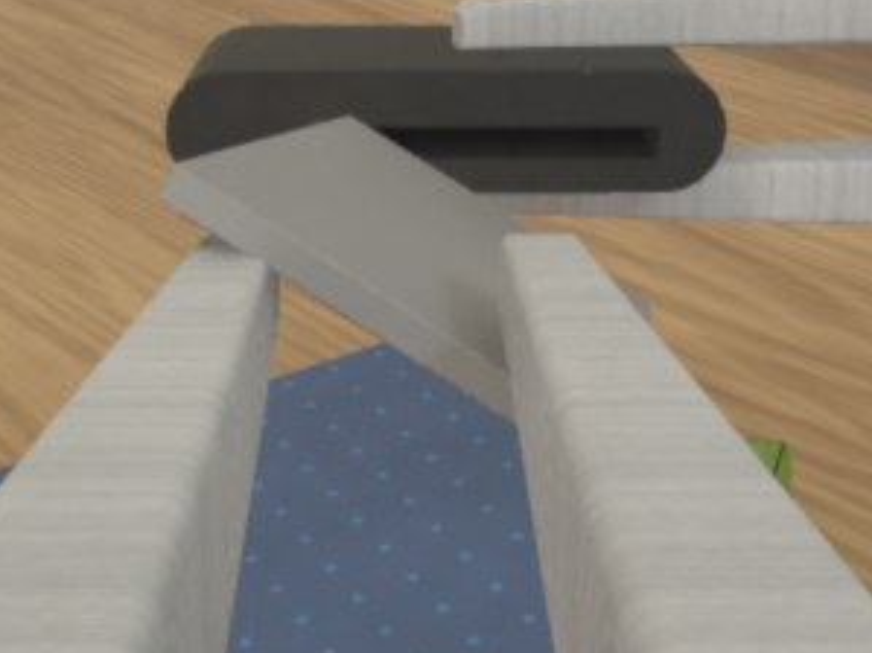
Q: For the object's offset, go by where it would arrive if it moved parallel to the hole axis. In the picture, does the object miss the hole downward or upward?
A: It misses downward in the picture.
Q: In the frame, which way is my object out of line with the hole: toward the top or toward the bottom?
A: bottom
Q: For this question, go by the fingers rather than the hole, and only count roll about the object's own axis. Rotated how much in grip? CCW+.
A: -31.5°
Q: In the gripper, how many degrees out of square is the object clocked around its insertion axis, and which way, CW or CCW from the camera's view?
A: 31.5° CW
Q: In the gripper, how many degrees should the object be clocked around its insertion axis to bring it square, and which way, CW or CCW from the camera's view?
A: 31.5° CCW
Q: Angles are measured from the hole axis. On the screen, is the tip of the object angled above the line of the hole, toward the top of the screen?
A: No
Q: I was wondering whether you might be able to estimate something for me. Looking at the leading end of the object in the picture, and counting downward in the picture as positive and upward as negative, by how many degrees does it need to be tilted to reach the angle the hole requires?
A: -7.9°
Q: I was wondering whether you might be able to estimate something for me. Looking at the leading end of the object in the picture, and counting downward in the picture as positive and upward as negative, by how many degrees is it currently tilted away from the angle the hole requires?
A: +7.9°
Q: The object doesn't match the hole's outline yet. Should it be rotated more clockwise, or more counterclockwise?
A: It should be rotated more counterclockwise.
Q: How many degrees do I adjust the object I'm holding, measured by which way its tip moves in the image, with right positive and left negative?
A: -8.0°
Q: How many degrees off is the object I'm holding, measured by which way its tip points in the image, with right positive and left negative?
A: 8.0°
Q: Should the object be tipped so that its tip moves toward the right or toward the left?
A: Its tip should move toward the left.
